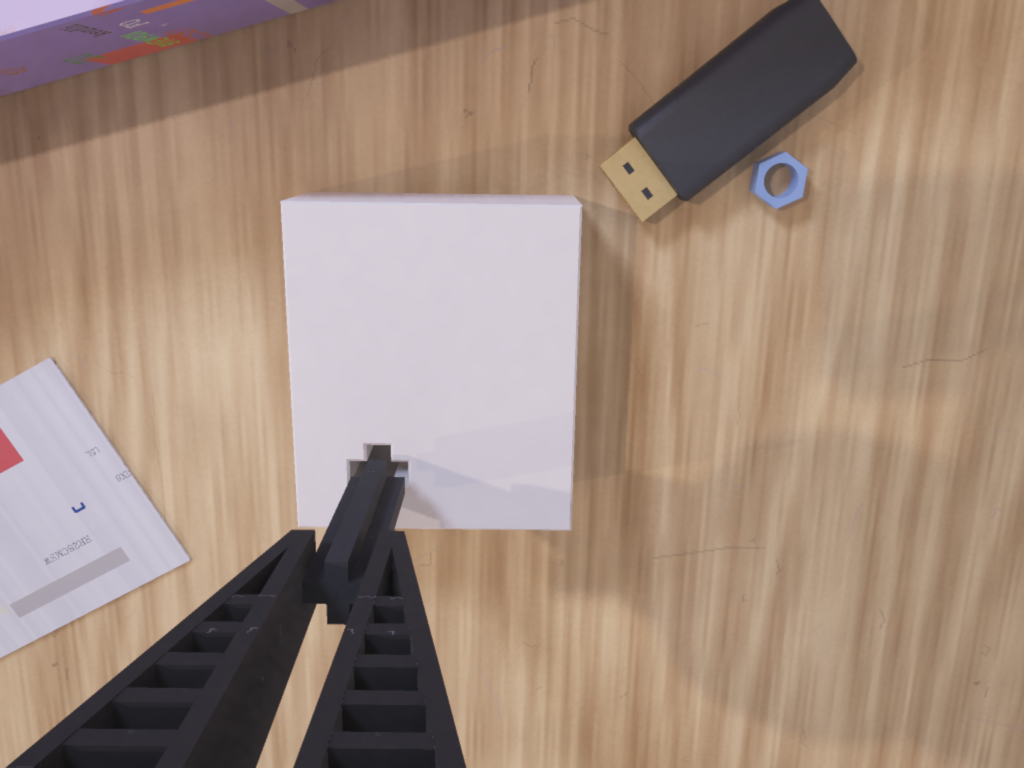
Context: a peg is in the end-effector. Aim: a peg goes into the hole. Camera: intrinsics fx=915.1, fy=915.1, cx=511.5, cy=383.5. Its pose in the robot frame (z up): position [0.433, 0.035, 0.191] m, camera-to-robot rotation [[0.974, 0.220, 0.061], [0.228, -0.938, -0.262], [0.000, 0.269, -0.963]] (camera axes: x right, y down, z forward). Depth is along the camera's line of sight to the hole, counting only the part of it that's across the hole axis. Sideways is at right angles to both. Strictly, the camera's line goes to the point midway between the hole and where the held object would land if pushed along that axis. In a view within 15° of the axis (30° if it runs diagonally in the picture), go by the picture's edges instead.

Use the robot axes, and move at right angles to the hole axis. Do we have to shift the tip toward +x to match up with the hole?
No
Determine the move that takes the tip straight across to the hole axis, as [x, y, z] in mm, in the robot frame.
[-0.7, -0.2, 0.0]
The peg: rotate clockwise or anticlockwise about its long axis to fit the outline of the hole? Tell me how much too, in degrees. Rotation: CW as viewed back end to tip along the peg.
0°
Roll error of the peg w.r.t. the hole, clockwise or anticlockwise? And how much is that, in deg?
0°
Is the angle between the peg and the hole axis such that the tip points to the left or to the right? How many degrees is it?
0°
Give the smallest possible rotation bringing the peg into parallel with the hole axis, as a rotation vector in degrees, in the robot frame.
[0, 0, 0]
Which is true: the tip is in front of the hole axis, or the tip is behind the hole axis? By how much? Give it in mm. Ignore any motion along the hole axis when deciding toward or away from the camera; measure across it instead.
0.3 mm in front
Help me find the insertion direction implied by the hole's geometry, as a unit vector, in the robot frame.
[0.00, 0.00, -1.00]
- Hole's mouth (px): (379, 473)
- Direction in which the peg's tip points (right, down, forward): [0.00, -0.27, 0.96]
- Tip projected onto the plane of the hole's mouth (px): (382, 473)
